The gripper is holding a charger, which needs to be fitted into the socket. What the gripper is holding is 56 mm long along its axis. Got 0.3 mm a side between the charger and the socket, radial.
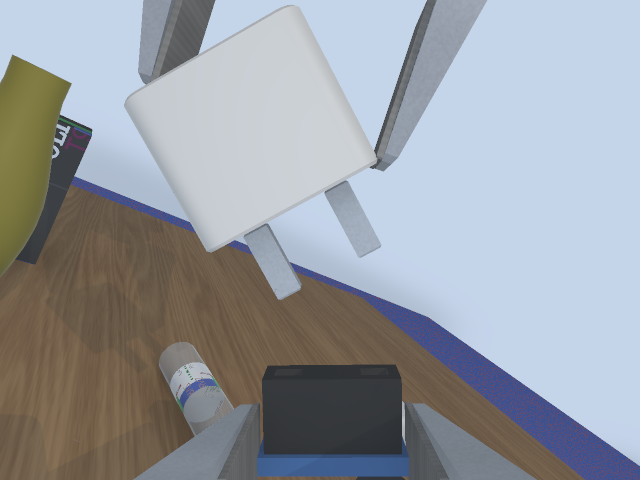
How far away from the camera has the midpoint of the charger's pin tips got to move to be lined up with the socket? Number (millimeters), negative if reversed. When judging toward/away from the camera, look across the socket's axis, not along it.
4

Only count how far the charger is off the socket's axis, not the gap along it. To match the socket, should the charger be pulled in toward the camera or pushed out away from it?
Pushed out

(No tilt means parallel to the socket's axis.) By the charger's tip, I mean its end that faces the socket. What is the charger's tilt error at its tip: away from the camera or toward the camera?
The tip is off by 3° away from the camera.

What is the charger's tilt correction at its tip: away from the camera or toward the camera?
The tip needs 3° toward the camera.
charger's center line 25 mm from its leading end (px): (281, 182)
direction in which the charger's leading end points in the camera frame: [0.47, 0.87, 0.10]
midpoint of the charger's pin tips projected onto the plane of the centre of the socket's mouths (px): (331, 377)

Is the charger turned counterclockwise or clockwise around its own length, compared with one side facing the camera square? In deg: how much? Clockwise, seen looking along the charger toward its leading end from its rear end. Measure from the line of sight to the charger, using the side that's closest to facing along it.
5 deg clockwise
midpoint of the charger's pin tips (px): (330, 272)

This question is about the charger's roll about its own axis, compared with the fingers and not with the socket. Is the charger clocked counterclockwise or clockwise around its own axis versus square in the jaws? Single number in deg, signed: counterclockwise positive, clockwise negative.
3

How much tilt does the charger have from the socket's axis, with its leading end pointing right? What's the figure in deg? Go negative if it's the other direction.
27

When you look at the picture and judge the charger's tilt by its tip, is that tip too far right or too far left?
The tip is too far right.
